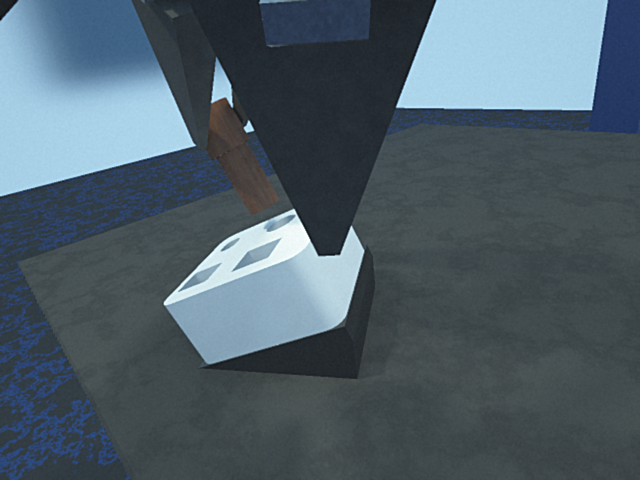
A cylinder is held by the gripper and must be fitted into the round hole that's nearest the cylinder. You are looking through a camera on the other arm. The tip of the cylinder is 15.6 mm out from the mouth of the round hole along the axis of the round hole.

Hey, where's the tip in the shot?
[264, 206]
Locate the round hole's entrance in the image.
[280, 223]
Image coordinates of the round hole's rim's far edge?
[279, 220]
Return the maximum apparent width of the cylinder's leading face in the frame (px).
33 px
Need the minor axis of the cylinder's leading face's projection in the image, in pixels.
6 px
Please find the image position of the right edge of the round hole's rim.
[295, 214]
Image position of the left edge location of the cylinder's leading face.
[250, 214]
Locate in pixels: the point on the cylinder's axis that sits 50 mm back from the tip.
[230, 147]
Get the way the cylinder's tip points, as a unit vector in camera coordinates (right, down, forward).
[0.47, 0.83, 0.31]
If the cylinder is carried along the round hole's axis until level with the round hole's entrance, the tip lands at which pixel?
[274, 223]
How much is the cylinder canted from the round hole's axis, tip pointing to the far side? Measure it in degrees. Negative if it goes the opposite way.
0
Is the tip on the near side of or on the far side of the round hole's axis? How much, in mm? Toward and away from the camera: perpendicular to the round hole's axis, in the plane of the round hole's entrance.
Can't tell exactly from this view: probably between 1.0 mm to the near side and 14.0 mm to the far side. A closer look or another angle would help.
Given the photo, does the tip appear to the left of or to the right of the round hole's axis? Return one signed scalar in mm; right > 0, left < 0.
-4.1
